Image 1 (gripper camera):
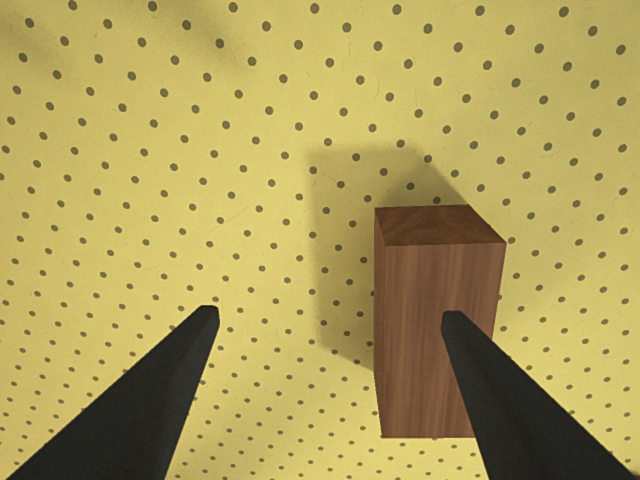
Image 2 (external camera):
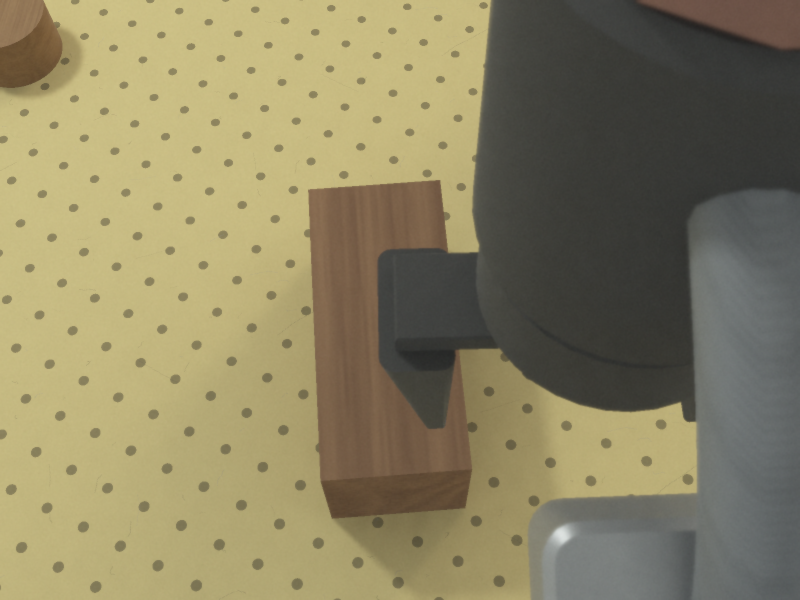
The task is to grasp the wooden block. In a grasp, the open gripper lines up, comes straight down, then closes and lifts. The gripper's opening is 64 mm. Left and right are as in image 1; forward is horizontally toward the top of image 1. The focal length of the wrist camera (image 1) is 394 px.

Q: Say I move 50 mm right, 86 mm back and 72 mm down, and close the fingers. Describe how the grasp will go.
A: It's held firmly, and lifts cleanly.

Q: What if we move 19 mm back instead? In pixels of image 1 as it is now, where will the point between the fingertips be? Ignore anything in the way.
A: (328, 370)

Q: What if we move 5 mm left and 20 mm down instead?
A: (315, 283)

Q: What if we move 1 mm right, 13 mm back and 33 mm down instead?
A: (333, 296)
